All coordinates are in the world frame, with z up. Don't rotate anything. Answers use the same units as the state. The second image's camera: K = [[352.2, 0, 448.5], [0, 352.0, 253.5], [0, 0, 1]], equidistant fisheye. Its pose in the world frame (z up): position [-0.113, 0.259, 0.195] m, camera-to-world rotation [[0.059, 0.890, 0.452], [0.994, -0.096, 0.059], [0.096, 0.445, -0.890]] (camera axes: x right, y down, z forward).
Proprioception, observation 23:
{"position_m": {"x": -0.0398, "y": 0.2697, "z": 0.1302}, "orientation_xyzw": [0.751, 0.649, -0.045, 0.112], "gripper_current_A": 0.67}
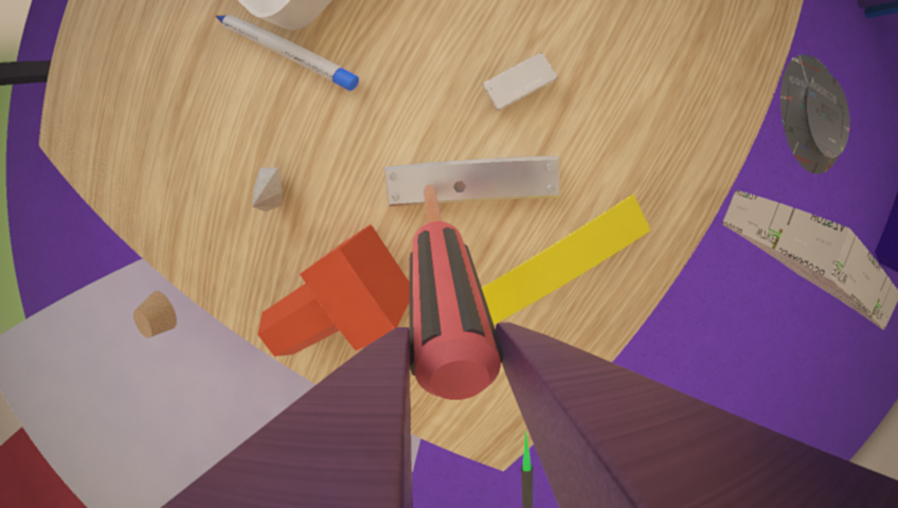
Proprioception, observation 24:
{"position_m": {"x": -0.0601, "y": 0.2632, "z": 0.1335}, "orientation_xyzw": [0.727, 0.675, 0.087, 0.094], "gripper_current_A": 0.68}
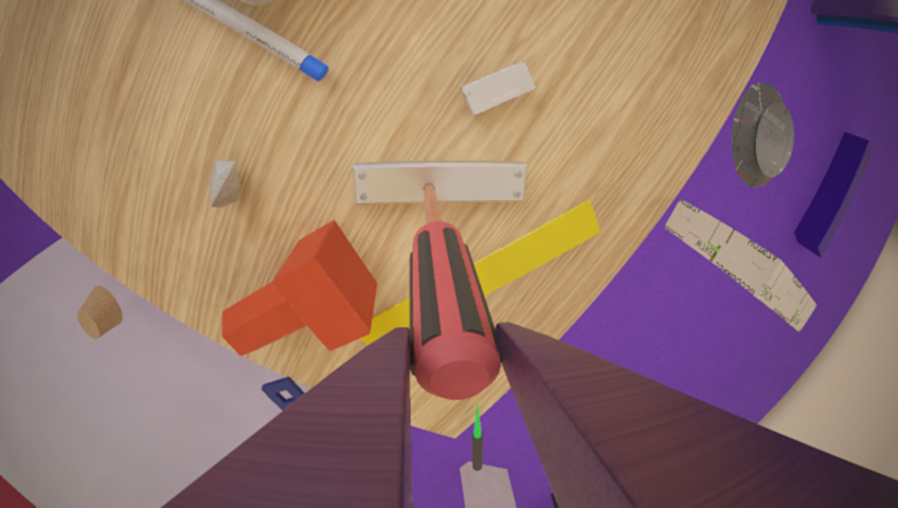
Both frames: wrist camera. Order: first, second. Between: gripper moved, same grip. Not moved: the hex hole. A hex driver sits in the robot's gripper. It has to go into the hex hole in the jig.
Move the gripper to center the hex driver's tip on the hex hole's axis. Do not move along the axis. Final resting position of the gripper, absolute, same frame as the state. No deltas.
{"x": -0.0601, "y": 0.2632, "z": 0.1335}
